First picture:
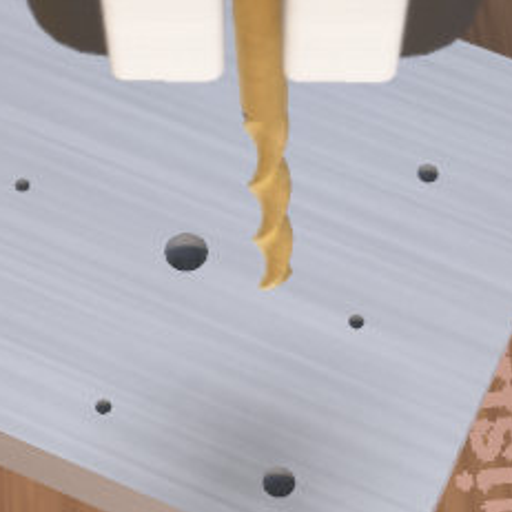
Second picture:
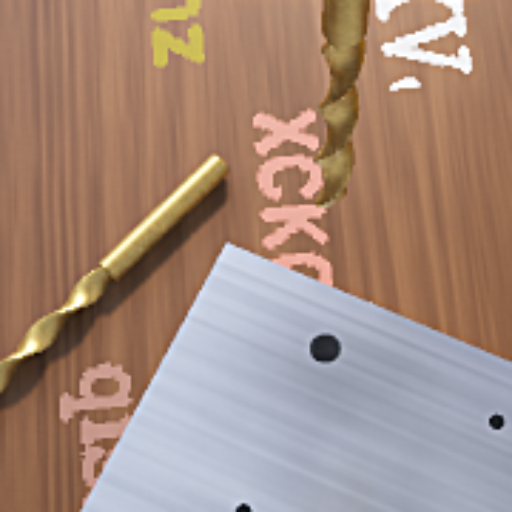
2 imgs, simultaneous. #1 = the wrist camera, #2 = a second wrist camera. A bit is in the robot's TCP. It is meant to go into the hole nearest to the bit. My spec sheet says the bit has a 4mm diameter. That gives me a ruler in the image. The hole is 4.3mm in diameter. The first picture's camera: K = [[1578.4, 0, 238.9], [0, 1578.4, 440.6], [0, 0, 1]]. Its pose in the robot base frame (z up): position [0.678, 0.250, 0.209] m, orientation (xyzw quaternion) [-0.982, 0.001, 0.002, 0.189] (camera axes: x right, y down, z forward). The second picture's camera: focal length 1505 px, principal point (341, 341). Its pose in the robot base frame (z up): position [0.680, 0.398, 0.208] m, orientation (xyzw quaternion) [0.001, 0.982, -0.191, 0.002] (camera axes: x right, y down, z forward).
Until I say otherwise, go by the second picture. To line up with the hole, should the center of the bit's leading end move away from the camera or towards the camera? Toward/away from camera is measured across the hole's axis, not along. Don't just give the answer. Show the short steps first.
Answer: The second picture: lower end at (331, 197), hole at (325, 348)
The first picture: lower end at (275, 278), hole at (278, 482)
Let g be the gap along the axis, d the offset away from the second picture's camera, and s the offset to the right in the second picture
s ≈ 1.3 mm
In the second picture it looks 15.9 mm out along the axis: 0.37 g + 0.93 d - 0.01 s = 15.9
In the first picture it looks 20.6 mm out along the axis: 0.35 g - 0.93 d - 0.09 s = 20.6
Solving: g = 50.9 mm, d = -3.1 mm
Answer: away
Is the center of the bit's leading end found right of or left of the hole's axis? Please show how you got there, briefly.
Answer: Lower end at (331, 197), hole at (325, 348)
Gap along the axis ≈ 51.0 mm
Pushed straight in, it lands at (335, 369)
Its miss has a component of 9.2 px right
Scale that way ≈ 7.27 px/mm
Offset = 9.2 / 7.27 = 1.3 mm
Answer: right
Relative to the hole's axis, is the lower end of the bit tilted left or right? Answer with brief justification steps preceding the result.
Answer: Lower end at (331, 197)
30 mm back along its center line: (343, 37)
If it were straight, that would be at (327, 38)
The difference has a component of 15.7 px right
At about 11.45 px/mm, that's 15.7 / 11.45 = 1.4 mm
Its top leans asin(1.4 / 30) = 3° that way, so its lower end points left
Answer: left
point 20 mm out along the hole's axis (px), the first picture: (282, 423)
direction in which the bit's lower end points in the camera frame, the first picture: [0.05, 0.37, 0.93]
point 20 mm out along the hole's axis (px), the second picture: (323, 289)
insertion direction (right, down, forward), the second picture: [0.00, 0.37, 0.93]
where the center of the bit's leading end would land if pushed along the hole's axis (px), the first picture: (268, 459)
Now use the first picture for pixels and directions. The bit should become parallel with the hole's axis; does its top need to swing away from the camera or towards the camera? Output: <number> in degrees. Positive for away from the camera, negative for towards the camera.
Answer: 0
